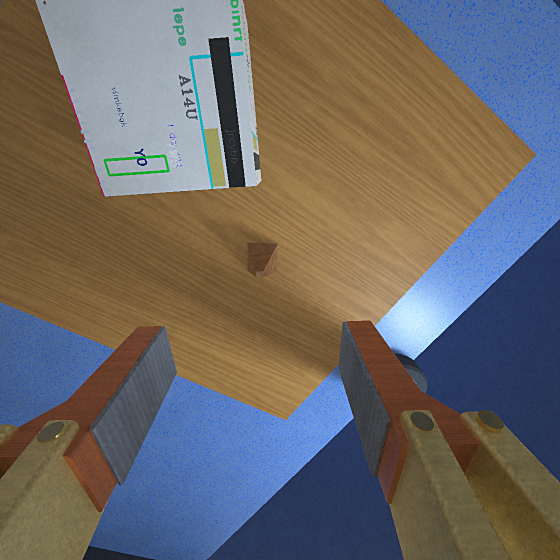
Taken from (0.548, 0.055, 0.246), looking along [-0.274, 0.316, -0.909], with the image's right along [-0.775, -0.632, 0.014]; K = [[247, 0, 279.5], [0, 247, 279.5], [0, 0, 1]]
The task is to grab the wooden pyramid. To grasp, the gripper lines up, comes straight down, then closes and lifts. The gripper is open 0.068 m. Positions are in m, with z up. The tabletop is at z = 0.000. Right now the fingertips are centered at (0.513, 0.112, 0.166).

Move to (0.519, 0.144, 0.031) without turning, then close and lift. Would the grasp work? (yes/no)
yes

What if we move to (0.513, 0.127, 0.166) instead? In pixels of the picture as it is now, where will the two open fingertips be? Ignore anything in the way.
(154, 372) and (315, 367)

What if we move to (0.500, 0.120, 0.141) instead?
(203, 339) and (333, 336)
